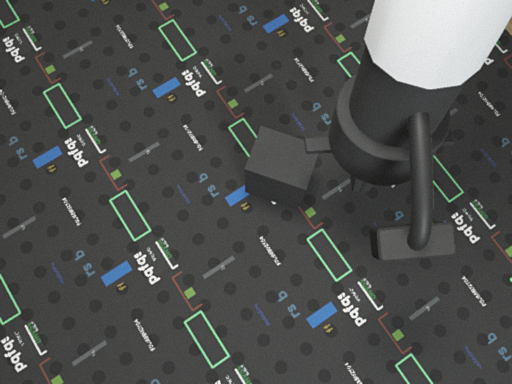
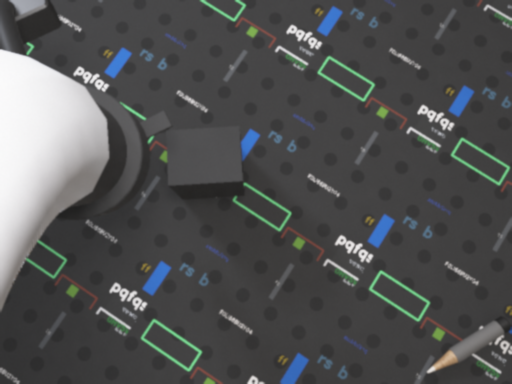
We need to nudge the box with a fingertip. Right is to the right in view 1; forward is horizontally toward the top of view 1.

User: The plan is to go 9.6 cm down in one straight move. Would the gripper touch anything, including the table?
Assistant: Yes.
